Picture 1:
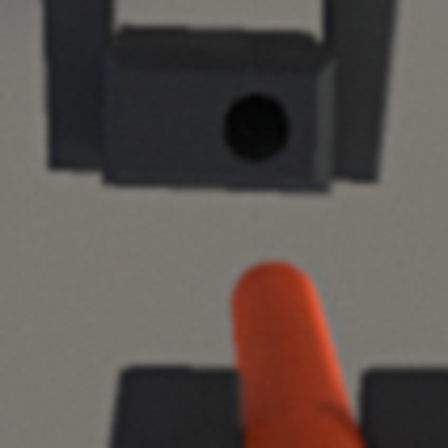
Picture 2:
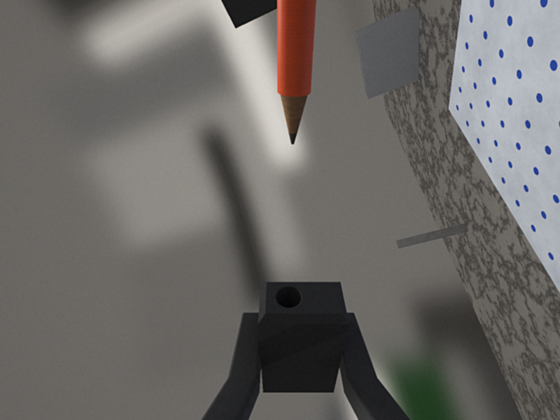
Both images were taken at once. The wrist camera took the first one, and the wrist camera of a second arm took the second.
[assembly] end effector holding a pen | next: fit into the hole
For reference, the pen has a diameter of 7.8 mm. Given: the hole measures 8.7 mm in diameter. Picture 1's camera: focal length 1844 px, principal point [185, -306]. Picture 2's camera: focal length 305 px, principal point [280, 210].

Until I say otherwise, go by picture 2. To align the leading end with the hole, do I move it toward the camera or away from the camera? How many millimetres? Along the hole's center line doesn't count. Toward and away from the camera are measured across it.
Toward, 8 mm
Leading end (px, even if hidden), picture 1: [268, 275]
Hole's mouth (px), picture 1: [255, 127]
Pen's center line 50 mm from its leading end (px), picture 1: [296, 421]
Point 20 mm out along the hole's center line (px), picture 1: [261, 149]
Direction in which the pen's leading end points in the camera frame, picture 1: [0.01, 0.11, 0.99]
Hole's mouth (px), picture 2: [288, 296]
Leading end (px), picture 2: [292, 143]
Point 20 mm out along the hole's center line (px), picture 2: [289, 253]
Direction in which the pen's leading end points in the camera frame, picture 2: [0.00, 0.81, 0.59]
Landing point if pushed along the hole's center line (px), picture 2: [289, 278]
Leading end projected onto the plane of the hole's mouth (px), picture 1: [250, 191]
